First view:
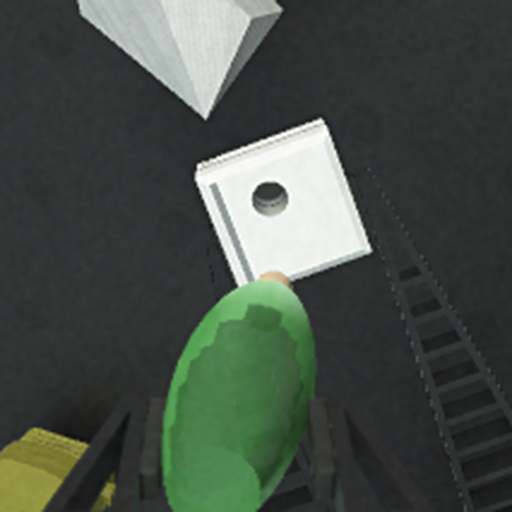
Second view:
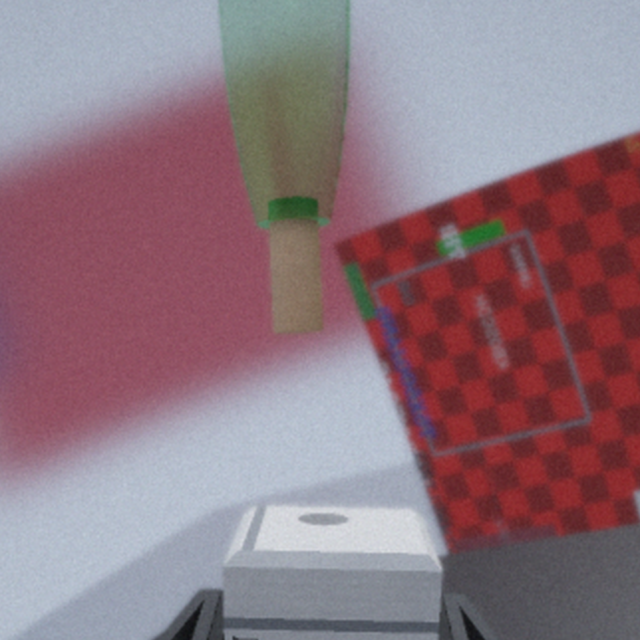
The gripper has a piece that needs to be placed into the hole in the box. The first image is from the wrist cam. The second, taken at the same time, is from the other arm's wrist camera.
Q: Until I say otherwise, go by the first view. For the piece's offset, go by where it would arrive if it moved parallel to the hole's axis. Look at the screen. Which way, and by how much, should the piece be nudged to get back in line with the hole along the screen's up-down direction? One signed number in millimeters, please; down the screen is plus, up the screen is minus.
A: -9.7 mm
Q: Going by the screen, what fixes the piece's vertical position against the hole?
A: Bring it higher
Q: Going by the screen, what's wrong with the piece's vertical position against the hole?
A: It's low
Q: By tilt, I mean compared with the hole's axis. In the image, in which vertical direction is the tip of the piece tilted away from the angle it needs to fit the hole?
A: Down
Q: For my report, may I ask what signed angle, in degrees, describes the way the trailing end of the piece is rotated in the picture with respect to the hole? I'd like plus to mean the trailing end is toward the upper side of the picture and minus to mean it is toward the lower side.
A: +5°
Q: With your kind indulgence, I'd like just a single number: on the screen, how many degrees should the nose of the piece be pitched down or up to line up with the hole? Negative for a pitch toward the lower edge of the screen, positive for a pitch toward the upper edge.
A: +5°
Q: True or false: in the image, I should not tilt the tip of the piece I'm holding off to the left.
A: False
